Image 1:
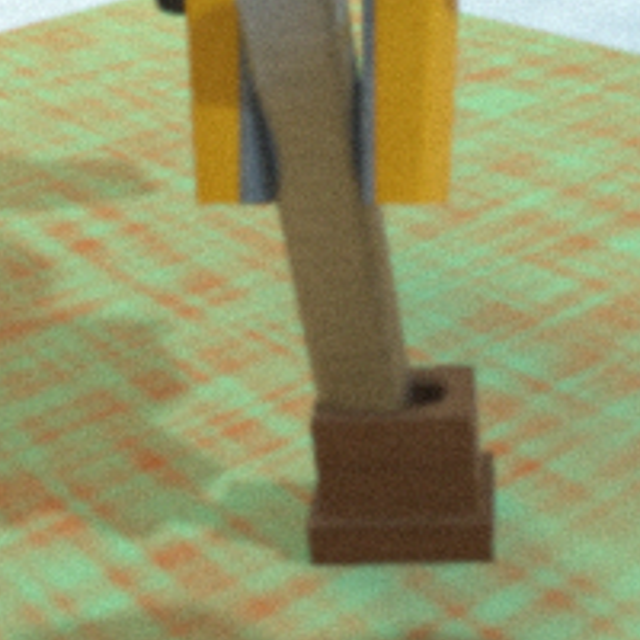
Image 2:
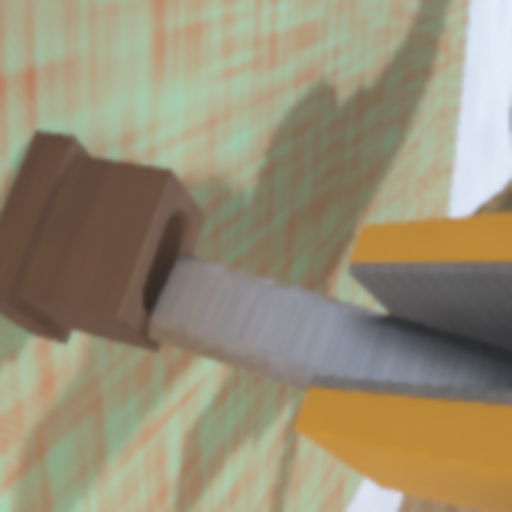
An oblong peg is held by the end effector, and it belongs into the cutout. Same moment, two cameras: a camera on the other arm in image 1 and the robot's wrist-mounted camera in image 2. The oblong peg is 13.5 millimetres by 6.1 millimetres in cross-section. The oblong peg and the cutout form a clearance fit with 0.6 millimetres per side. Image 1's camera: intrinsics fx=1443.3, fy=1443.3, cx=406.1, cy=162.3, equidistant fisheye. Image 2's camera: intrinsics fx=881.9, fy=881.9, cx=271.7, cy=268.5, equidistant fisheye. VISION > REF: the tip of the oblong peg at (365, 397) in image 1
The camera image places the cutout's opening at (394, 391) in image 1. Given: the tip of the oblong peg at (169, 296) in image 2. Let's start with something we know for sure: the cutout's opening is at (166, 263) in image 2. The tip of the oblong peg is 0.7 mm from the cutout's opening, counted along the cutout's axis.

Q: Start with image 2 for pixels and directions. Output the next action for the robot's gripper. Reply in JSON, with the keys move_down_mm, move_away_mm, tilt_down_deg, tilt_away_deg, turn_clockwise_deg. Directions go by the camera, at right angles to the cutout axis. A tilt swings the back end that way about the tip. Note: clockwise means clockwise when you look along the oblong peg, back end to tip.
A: {"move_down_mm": -4.3, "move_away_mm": -1.6, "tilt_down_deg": -5, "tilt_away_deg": -5, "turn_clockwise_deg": -6}
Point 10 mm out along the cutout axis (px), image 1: (388, 327)
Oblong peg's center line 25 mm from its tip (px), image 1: (336, 242)
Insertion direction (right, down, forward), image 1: [0.07, 0.93, 0.36]
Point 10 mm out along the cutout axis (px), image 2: (232, 277)
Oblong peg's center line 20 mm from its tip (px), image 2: (303, 338)
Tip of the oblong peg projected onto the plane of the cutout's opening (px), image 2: (165, 295)
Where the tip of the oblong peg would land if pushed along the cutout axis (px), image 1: (365, 401)

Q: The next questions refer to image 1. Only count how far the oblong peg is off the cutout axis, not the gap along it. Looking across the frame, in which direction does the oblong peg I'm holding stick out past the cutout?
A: To the left.
